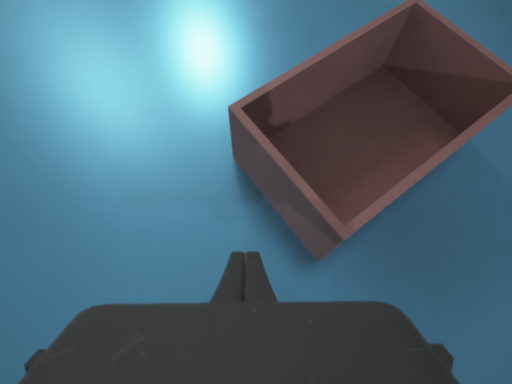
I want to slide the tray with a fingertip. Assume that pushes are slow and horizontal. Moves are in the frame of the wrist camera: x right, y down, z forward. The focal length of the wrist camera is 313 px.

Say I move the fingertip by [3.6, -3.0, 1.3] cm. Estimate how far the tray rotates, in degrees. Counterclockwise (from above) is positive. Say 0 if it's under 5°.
0

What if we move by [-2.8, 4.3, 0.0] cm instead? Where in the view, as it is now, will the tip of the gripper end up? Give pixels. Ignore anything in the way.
[181, 365]

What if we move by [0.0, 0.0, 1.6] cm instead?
[246, 257]

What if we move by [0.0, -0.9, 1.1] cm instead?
[246, 239]

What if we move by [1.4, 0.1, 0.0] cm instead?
[277, 267]

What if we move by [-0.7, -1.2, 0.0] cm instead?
[230, 237]
